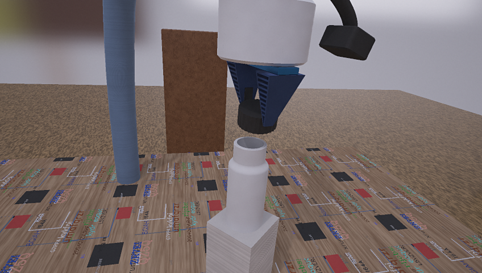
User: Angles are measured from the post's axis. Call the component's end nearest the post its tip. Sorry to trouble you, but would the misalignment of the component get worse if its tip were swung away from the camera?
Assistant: Yes
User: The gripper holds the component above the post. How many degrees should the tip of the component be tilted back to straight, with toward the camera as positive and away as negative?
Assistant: +11°
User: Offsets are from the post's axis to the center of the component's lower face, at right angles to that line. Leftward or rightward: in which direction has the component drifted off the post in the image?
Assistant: Rightward
